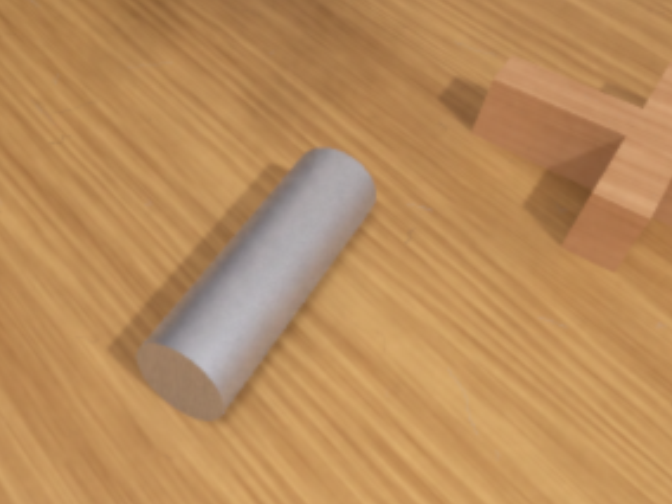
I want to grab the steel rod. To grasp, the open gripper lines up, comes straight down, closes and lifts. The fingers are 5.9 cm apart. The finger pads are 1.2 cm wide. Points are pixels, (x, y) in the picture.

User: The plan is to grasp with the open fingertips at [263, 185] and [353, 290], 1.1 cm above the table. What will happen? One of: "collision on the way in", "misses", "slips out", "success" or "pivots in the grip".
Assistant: pivots in the grip
